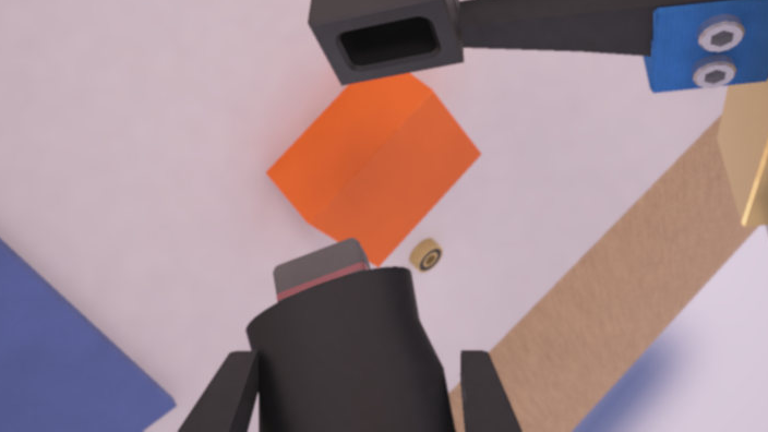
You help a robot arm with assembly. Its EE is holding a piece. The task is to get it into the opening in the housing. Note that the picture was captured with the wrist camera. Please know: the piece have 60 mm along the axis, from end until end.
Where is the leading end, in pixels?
[320, 261]
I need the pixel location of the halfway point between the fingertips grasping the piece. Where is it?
[359, 362]
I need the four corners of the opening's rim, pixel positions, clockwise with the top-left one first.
[336, 36], [426, 17], [438, 53], [353, 70]
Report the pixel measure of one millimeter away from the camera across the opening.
5.3
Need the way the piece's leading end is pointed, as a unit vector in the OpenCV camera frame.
[-0.28, -0.70, 0.66]
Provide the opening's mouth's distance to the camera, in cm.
8.6 cm
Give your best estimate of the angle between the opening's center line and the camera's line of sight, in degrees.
44
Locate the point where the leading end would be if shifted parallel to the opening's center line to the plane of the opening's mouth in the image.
[335, 100]
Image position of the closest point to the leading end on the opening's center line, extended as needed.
[383, 214]
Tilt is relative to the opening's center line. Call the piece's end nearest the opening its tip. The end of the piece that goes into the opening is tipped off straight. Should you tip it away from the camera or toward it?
toward
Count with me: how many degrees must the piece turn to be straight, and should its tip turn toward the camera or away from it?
6 degrees, toward the camera.
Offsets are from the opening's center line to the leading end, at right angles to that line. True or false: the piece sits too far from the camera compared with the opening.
True
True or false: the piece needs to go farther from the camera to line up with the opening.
False
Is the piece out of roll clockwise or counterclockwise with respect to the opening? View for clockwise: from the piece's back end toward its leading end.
Clockwise
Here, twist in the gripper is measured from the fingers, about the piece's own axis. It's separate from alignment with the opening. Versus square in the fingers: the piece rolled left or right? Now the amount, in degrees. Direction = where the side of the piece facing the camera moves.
12° left
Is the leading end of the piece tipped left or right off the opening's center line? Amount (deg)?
16° left
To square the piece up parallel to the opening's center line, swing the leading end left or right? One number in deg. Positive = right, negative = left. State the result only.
16
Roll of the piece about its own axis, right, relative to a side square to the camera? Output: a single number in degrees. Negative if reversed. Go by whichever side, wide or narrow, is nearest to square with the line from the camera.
-12
